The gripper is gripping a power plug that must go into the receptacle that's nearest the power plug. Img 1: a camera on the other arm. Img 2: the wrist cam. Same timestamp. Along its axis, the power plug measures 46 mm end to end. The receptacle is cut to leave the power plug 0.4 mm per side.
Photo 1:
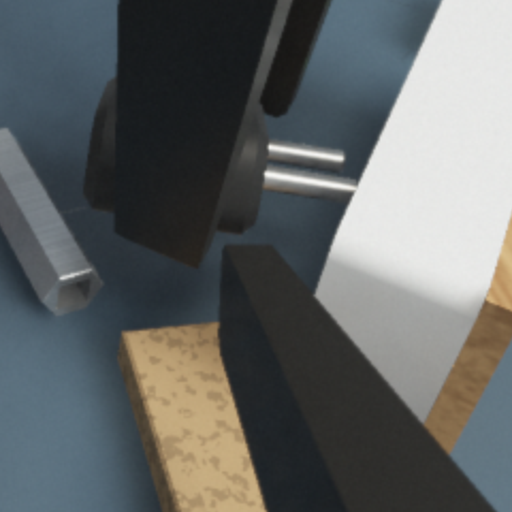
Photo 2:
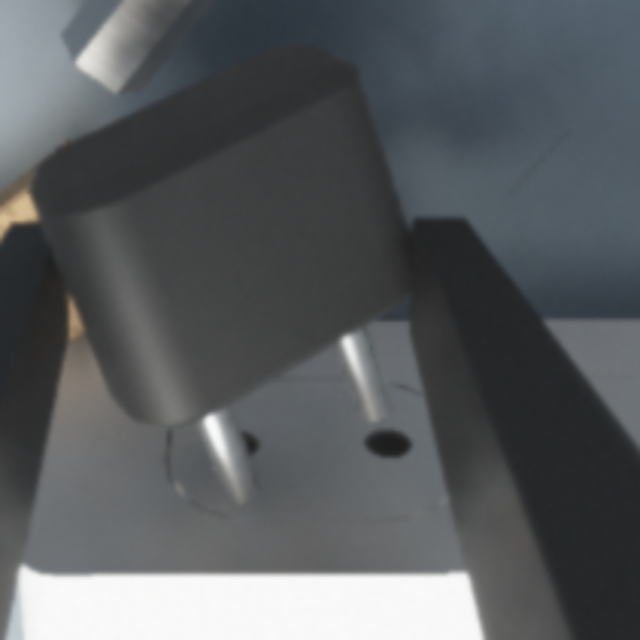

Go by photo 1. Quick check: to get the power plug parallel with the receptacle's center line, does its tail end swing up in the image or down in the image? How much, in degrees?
Up, 12 degrees
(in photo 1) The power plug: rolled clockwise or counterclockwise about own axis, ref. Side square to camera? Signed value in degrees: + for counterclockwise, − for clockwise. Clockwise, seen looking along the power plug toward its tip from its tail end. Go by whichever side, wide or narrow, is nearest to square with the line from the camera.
-15
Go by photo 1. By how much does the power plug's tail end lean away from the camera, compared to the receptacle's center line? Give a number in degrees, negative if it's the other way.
-13
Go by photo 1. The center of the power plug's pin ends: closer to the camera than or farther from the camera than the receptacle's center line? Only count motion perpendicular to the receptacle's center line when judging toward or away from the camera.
Closer
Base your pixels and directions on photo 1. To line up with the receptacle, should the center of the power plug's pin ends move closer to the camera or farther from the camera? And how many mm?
Farther, 4.5 mm
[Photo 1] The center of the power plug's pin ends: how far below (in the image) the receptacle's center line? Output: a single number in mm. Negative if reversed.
-4.4
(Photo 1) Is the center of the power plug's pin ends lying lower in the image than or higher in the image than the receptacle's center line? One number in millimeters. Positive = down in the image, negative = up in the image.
-4.4
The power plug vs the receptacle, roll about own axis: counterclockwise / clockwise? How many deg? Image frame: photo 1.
Counterclockwise, 27 degrees
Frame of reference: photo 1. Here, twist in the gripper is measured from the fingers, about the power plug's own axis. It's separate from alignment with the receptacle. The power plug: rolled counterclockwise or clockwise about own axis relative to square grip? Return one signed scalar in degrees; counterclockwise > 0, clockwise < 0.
27
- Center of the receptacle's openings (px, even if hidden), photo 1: [358, 206]
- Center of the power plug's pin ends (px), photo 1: [349, 176]
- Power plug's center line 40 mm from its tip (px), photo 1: [127, 140]
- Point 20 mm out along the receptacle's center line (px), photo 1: [254, 165]
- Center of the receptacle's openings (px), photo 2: [311, 443]
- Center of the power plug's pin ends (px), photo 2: [311, 454]
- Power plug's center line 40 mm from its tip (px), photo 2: [205, 157]
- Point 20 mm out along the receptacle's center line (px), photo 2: [313, 301]
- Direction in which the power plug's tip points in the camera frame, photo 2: [0.32, 0.91, 0.27]
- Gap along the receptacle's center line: 3.1 mm
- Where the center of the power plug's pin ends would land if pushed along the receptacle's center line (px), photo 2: [311, 476]
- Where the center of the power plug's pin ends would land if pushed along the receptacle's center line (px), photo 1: [366, 183]
